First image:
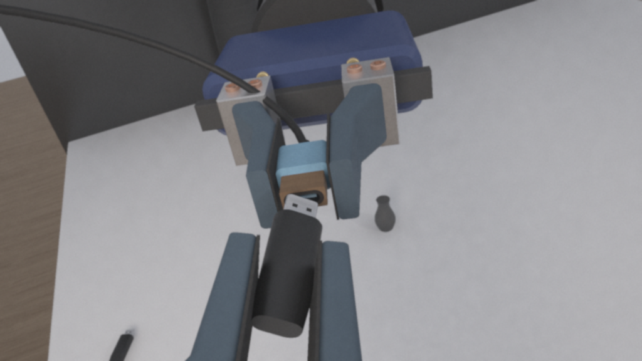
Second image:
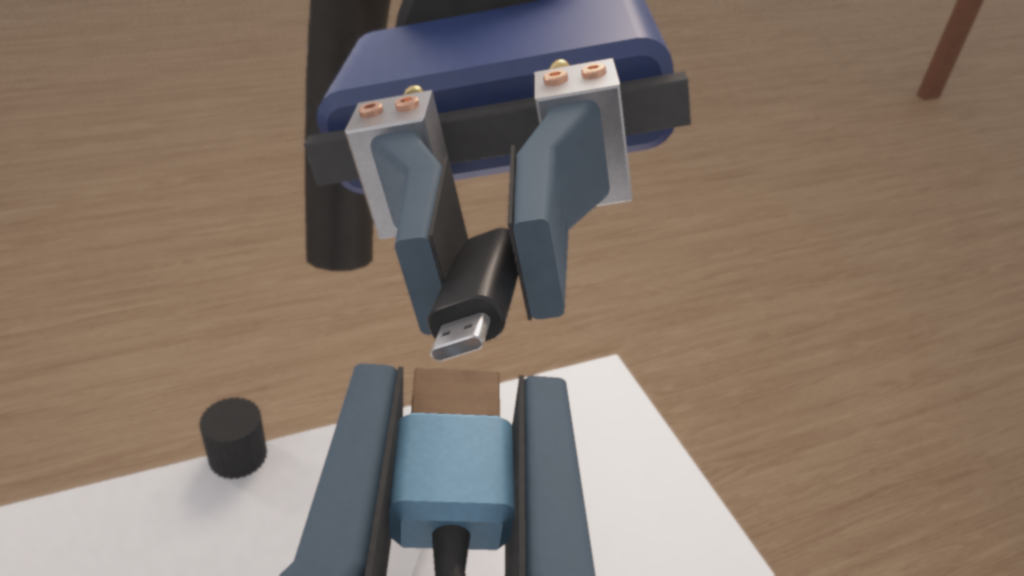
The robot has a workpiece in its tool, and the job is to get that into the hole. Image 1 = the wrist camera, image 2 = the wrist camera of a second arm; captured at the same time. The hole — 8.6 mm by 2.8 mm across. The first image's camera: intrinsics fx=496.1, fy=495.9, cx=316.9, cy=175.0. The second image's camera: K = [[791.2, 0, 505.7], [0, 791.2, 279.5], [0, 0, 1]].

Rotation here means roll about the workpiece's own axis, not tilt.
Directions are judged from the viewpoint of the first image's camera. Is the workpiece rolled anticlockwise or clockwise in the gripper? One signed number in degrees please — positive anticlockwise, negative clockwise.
-14
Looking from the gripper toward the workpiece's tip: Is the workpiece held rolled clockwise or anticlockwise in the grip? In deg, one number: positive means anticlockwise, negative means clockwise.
-14
